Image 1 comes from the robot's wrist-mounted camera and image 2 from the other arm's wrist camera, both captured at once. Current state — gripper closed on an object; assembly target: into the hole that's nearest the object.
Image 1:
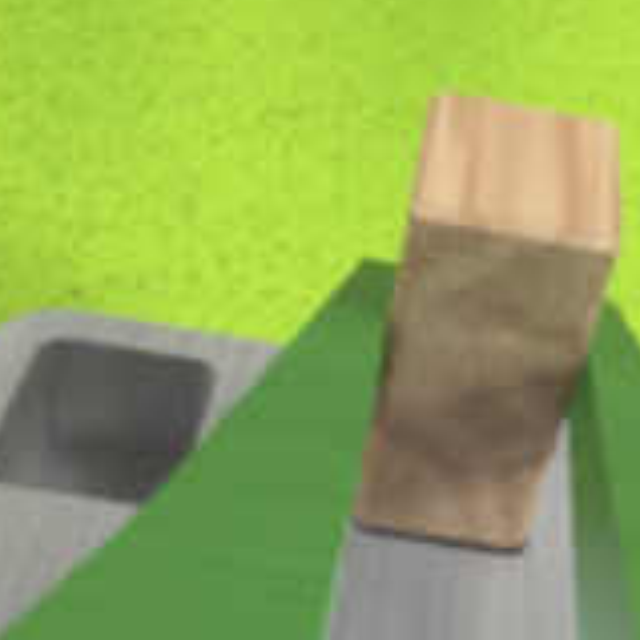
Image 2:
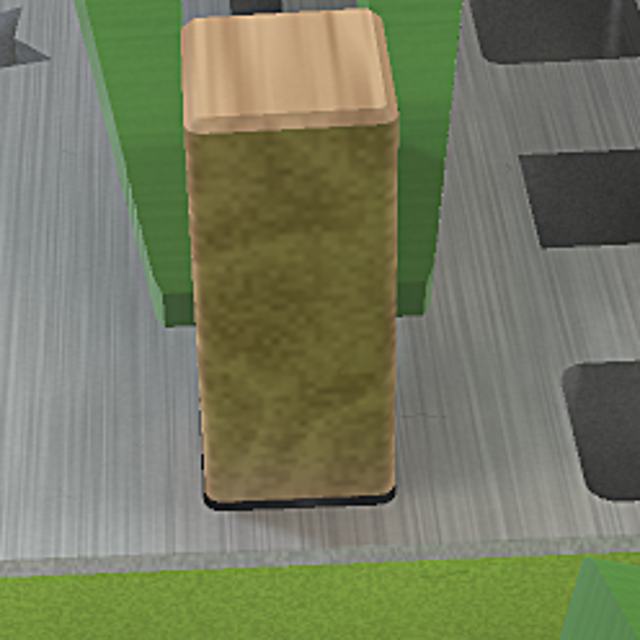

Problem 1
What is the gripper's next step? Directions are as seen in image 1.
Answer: It's lined up and straight, so slide it straight in.
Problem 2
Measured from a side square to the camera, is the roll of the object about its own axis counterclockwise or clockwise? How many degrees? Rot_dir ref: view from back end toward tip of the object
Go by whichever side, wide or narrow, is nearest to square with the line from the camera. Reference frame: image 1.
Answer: counterclockwise, 6°
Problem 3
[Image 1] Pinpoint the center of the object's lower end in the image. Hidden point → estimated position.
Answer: (446, 471)
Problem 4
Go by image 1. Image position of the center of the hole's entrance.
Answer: (446, 472)
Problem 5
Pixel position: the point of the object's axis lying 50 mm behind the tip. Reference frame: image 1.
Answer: (516, 186)
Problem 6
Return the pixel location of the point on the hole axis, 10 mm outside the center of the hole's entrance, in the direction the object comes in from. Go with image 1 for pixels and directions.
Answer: (458, 424)
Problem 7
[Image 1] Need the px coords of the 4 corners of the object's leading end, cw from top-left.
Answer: (384, 402), (522, 425), (514, 545), (363, 521)
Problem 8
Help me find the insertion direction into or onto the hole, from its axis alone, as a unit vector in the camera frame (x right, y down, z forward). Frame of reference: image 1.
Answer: [-0.18, 0.77, 0.61]
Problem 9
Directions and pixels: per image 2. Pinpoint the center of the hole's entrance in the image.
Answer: (294, 443)
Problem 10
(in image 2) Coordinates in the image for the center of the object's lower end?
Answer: (295, 442)
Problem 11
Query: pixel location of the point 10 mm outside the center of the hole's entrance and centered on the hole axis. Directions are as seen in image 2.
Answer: (293, 379)
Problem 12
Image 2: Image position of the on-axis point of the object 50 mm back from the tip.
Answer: (286, 91)
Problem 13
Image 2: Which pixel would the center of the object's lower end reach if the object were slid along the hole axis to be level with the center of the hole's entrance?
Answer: (295, 443)
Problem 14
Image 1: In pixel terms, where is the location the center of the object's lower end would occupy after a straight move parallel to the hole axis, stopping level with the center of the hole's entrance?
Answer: (446, 472)
